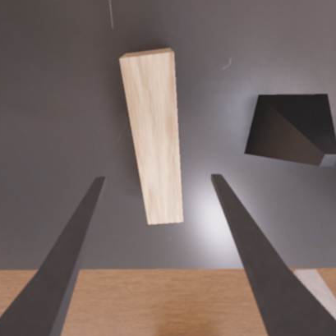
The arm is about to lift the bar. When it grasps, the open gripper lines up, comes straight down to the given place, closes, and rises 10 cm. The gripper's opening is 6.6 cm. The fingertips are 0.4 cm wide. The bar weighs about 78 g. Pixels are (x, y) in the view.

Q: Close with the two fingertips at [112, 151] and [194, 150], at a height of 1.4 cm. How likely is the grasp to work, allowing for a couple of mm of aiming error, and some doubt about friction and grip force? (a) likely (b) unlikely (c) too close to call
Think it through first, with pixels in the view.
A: Way in: clear.
The fingers overlap it by 1.8 cm from their tips.
Width at the pads: 3.0 cm
Once gripped, the pads press on it head-on.
Weight: about 78 g
Center of mass: [157, 147], 0.4 cm horizontally from the middle of where it's gripped
The pads can hold that.
Answer: a
